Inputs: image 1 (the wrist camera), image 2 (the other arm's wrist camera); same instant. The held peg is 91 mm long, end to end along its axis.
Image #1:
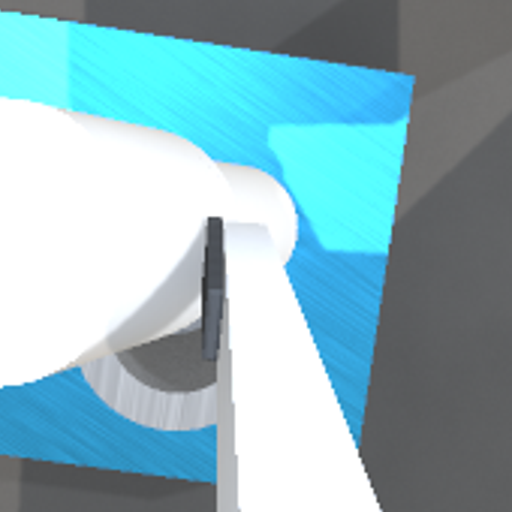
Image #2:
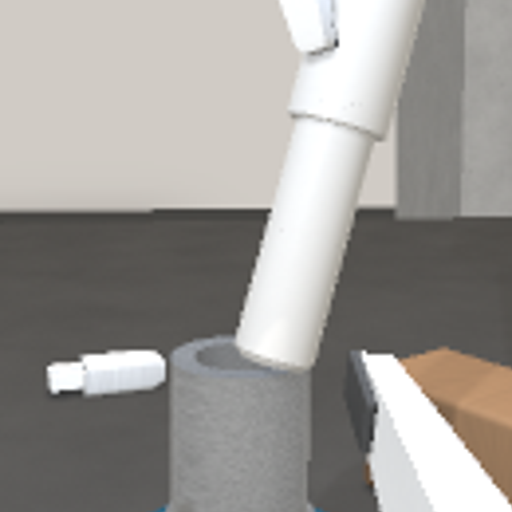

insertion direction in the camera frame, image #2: [0.00, 0.99, 0.11]
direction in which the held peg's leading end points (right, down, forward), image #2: [-0.27, 0.96, -0.05]
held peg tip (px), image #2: [271, 361]
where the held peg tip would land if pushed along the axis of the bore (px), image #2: [271, 378]
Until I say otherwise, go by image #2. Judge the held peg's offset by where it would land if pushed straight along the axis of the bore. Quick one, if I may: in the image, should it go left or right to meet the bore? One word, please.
left
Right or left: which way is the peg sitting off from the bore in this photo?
right
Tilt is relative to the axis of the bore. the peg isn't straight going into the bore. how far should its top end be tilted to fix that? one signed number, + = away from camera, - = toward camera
-9.2°
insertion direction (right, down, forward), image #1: [-0.08, 0.04, 1.00]
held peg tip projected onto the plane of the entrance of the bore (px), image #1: [238, 222]
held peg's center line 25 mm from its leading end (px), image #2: [303, 246]
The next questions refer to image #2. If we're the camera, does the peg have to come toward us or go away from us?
away from us
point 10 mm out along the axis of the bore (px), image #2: [239, 312]
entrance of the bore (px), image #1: [179, 321]
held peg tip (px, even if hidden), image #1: [240, 226]
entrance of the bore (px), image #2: [239, 356]
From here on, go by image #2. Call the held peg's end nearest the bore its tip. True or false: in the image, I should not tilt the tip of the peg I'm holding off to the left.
True
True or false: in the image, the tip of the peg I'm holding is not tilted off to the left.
False
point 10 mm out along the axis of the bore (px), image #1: [181, 337]
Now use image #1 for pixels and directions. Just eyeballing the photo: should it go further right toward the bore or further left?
It should go further left.
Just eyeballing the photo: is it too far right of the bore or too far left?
It's too far right.
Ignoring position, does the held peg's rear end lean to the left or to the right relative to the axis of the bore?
left
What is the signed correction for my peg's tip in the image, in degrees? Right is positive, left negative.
-16.0°
